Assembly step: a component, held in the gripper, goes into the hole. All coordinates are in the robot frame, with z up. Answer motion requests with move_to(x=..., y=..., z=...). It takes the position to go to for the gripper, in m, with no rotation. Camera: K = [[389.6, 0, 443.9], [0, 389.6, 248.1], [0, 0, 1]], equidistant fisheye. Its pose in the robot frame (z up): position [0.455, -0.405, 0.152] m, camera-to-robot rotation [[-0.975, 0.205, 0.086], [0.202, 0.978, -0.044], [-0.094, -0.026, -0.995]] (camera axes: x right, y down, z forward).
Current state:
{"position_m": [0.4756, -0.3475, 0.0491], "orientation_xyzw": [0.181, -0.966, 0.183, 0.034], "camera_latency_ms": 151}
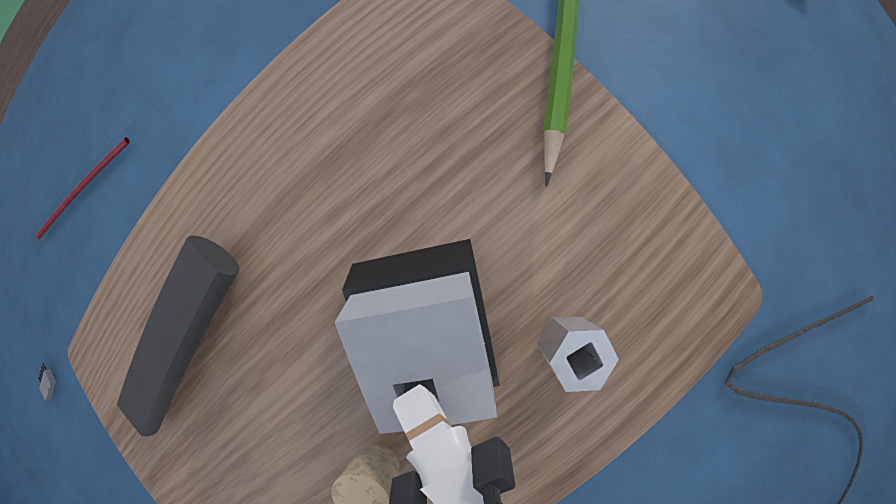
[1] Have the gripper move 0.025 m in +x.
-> move_to(x=0.5006, y=-0.3475, z=0.0491)
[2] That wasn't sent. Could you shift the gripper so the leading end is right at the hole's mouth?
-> move_to(x=0.4746, y=-0.3469, z=0.0455)
